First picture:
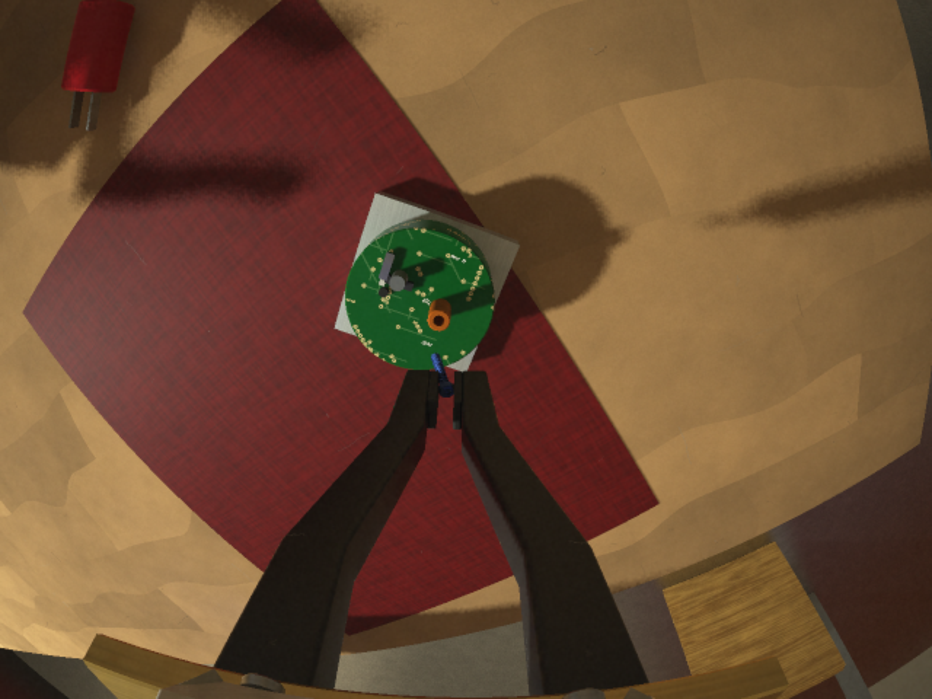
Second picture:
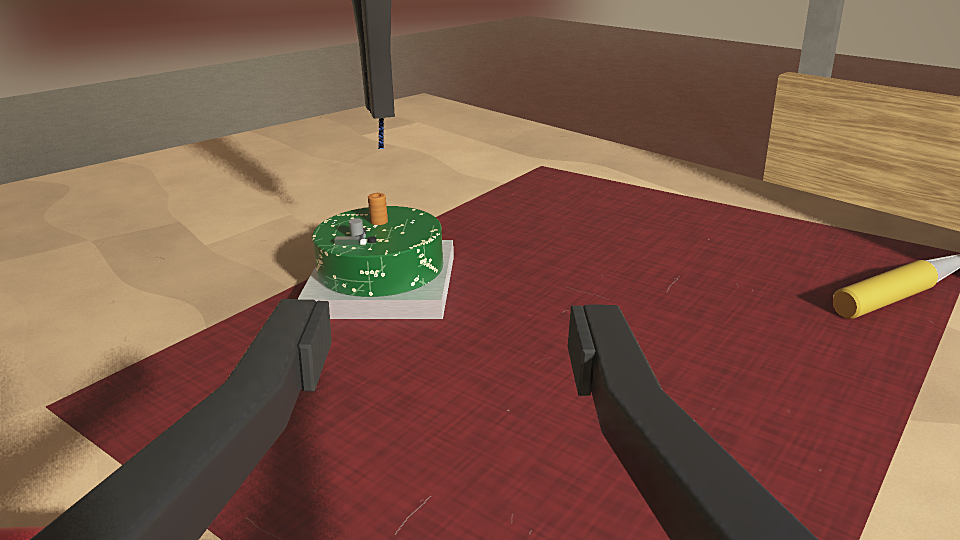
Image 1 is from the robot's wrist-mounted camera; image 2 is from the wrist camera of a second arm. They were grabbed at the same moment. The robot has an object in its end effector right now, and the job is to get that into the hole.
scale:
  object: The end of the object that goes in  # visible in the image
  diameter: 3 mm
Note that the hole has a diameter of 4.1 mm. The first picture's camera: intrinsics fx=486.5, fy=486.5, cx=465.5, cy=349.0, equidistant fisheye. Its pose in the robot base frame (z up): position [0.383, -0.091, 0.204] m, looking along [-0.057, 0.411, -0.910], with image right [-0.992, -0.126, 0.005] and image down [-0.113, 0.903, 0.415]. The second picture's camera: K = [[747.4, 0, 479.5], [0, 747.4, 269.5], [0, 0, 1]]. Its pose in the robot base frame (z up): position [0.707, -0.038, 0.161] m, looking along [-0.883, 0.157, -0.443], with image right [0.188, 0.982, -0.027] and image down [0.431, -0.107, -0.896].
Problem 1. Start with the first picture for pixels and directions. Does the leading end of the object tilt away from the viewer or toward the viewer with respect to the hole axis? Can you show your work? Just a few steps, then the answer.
Leading end at x=435, y=356
10 mm back along its center line: x=441, y=374
If it were straight, that would be at x=433, y=370
The difference has a component of 3.2 px away from the viewer
At about 2.94 px/mm, that's 3.2 / 2.94 = 1.1 mm
Its tail end leans asin(1.1 / 10) = 6° that way, so its leading end points toward the viewer
So: toward
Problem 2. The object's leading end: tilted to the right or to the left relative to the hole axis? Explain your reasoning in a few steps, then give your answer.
Leading end at x=435, y=356
10 mm back along its center line: x=441, y=374
If it were straight, that would be at x=433, y=370
The difference has a component of 8.0 px to the right
At about 3.31 px/mm, that's 8.0 / 3.31 = 2.4 mm
Its tail end leans asin(2.4 / 10) = 14° that way, so its leading end points to the left
So: left
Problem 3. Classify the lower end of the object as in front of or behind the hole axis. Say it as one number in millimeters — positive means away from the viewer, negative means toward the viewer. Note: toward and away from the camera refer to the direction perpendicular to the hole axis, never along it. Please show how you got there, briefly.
The first picture: leading end at x=435, y=356, hole at x=438, y=320
The second picture: leading end at x=381, y=148, hole at x=376, y=195
Let g be the gap along the axis, d the offset away from the first picture's camera, and s the offset to the right in the first picture
s ≈ 0.4 mm
In the first picture it looks 11.4 mm out along the axis: 0.36 g + 0.93 d = 11.4
In the second picture it looks 20.3 mm out along the axis: 0.94 g + 0.01 d + 0.35 s = 20.3
Solving: g = 21.4 mm, d = 4.0 mm
So: 4.0
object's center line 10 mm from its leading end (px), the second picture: x=381, y=125
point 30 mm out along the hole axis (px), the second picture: x=370, y=130
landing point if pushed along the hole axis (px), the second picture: x=385, y=194
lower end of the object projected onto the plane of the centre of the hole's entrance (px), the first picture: x=438, y=331
